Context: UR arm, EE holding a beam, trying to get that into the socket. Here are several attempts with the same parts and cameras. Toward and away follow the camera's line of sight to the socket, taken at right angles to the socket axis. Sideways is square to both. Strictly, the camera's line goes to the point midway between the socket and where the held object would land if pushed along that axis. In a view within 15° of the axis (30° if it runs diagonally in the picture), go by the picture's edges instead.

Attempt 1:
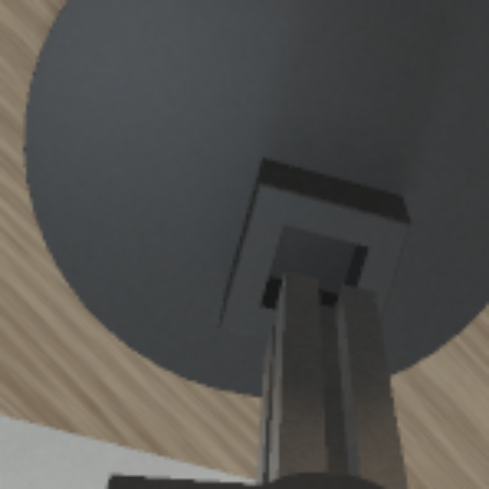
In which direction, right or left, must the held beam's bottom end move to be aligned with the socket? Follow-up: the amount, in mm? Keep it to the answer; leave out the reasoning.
left, 0.5 mm
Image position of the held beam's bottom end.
(319, 323)

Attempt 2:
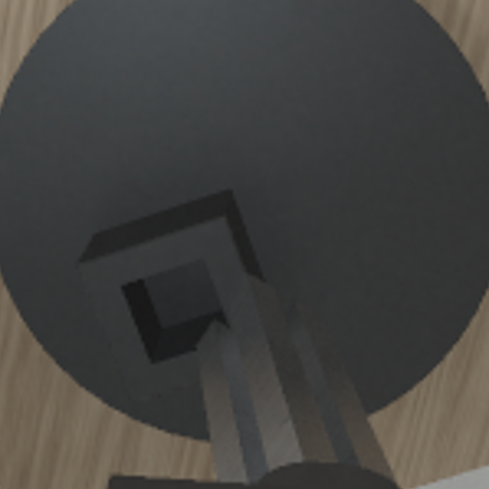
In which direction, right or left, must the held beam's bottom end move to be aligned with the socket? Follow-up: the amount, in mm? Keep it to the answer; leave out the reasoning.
left, 14.5 mm
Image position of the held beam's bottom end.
(259, 331)

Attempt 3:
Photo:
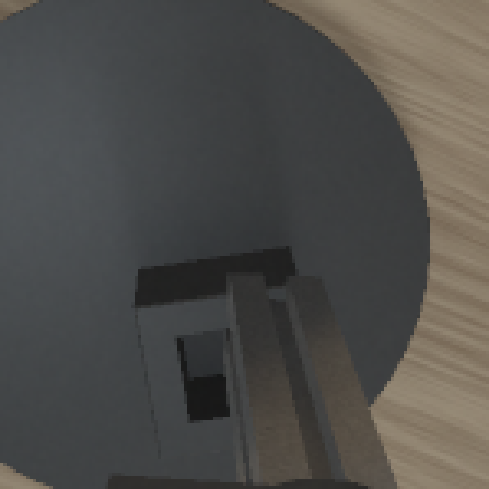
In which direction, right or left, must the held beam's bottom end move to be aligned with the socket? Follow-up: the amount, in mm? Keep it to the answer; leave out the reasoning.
left, 8.4 mm
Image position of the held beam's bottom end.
(271, 318)

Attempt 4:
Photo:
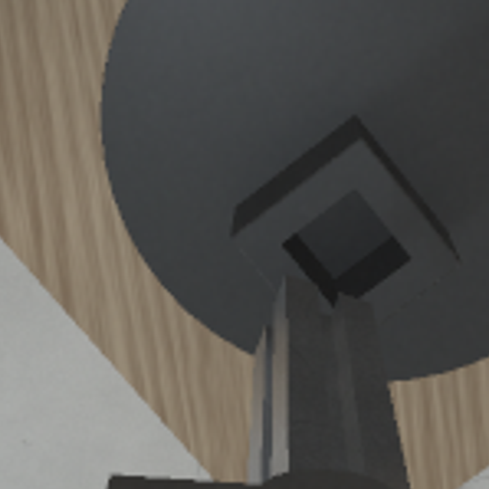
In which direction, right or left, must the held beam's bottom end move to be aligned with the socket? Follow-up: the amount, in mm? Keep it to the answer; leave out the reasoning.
right, 7.0 mm
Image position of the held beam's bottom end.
(312, 329)

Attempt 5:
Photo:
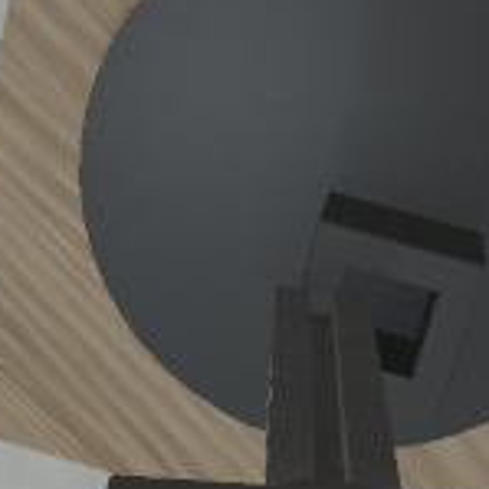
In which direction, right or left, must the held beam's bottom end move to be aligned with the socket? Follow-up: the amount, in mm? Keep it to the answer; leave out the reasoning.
right, 9.5 mm
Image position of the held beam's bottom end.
(318, 332)

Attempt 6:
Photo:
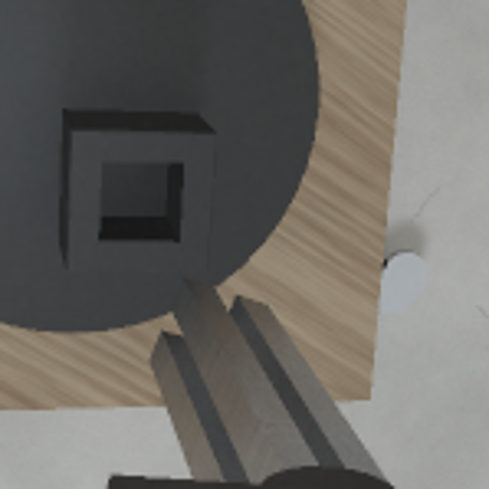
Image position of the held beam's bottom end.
(208, 332)
